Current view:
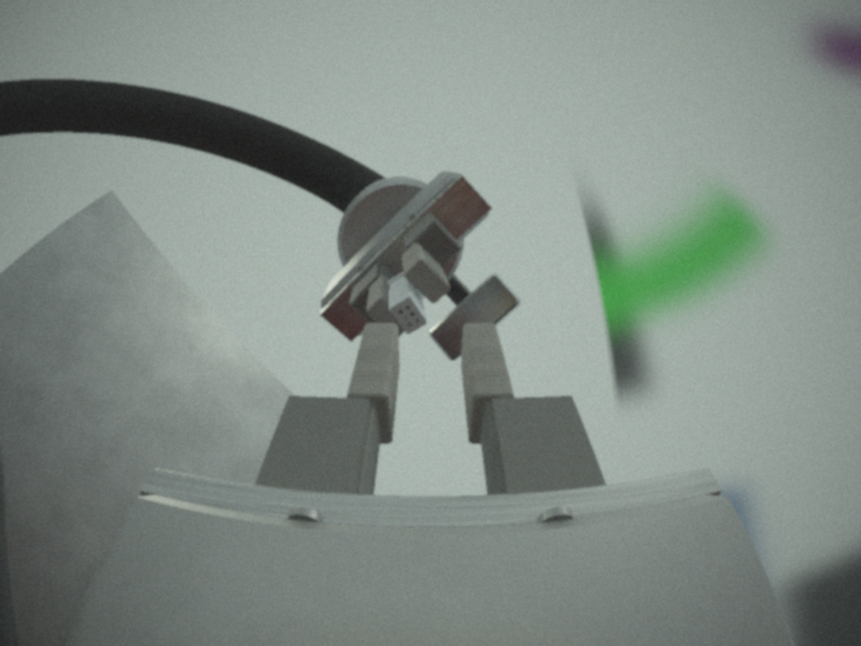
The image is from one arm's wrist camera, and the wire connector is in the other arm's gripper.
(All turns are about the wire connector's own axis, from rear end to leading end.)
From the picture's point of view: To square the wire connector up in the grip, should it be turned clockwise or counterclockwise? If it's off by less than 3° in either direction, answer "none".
Counterclockwise
